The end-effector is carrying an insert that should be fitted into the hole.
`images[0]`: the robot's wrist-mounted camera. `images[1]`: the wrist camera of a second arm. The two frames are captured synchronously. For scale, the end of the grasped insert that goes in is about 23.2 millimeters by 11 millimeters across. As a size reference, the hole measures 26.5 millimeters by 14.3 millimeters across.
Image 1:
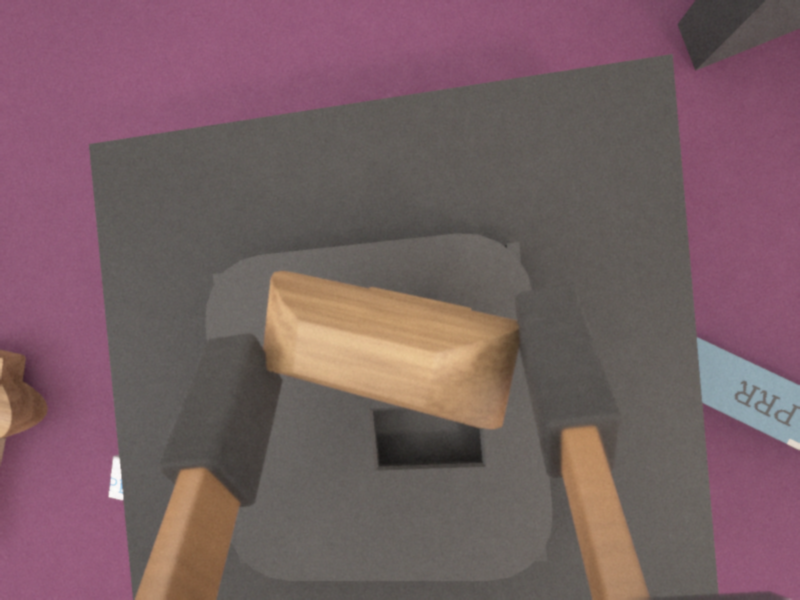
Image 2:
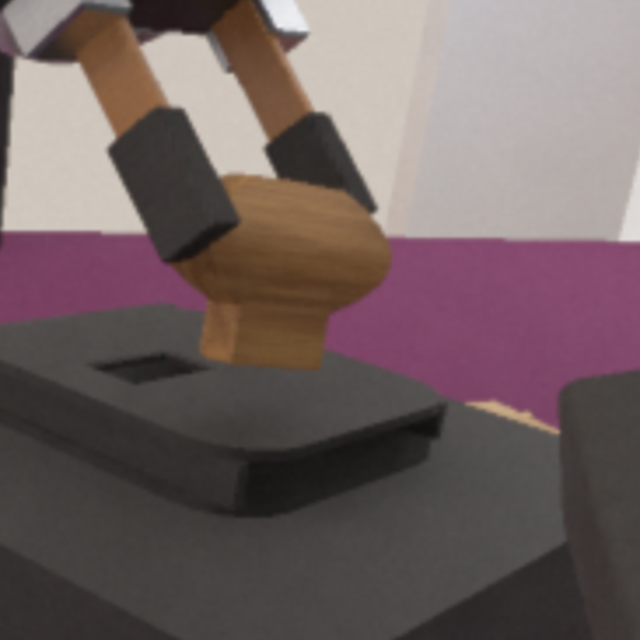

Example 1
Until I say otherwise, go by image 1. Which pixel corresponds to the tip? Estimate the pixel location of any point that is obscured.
[417, 319]
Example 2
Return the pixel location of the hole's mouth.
[426, 437]
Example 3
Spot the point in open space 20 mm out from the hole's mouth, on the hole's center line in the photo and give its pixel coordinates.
[417, 465]
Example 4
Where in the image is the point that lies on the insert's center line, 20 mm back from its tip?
[391, 339]
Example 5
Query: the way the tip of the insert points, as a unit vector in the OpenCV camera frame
[0.28, -0.15, 0.95]
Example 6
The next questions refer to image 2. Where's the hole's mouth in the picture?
[150, 366]
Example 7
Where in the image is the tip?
[260, 363]
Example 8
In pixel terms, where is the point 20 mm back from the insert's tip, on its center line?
[274, 266]
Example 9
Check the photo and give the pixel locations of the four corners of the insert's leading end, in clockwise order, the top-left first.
[202, 356], [285, 362], [317, 370], [233, 364]
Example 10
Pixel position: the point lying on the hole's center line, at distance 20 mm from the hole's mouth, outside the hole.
[163, 278]
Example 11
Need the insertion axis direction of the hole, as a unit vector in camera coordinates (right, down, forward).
[-0.14, 0.94, 0.30]
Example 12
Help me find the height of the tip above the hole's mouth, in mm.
9.5
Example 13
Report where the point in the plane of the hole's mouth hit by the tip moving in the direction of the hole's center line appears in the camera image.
[252, 407]
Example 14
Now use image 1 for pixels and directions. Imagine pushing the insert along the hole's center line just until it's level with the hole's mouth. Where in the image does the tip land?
[422, 317]
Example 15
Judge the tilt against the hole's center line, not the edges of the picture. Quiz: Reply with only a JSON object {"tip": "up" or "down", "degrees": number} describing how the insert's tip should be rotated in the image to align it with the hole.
{"tip": "down", "degrees": 7}
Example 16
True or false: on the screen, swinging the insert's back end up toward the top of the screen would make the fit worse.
False
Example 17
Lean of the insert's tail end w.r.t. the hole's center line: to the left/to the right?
left
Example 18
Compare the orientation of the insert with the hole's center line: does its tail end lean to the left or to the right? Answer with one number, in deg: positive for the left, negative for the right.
+7
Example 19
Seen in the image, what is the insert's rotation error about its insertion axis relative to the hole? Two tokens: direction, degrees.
clockwise 16
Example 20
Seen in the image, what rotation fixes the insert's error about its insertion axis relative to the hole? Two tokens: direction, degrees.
anticlockwise 16
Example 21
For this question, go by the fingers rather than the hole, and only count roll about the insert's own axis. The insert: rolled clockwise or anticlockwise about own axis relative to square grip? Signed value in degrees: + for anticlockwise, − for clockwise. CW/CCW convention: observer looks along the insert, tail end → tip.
-20
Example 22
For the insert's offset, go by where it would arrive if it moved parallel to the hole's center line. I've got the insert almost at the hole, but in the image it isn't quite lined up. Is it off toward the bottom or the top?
top
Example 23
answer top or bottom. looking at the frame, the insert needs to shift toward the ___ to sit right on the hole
bottom
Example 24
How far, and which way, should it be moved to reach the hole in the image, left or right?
1.2 mm right
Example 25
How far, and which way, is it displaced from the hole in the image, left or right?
1.2 mm left
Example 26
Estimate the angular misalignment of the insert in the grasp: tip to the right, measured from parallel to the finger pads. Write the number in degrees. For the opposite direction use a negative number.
+8
